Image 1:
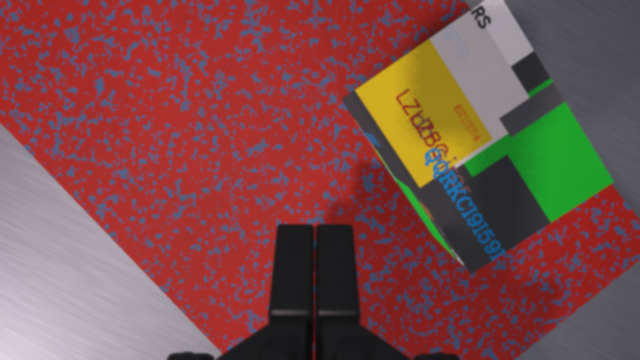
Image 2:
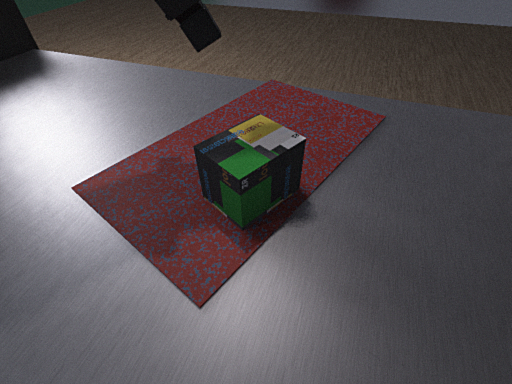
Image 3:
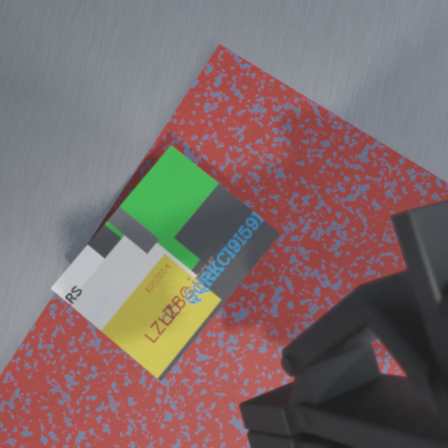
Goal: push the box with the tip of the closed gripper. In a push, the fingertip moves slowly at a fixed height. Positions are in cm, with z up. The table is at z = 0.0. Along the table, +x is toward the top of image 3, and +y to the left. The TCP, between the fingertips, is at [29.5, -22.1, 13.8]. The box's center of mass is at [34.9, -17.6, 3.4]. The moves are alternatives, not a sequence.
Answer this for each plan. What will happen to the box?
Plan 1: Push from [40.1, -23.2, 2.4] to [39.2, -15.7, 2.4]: It slides, and turns counterclockwise by about 30° (seen from above).
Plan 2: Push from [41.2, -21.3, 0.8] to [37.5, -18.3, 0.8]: It slides, and turns counterclockwise by about 10° (seen from above).
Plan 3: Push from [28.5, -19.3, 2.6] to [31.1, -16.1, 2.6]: It slides, and turns clockwise by about 25° (seen from above).
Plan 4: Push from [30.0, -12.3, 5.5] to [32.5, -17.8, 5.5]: It slides, and turns counterclockwise by about 30° (seen from above).
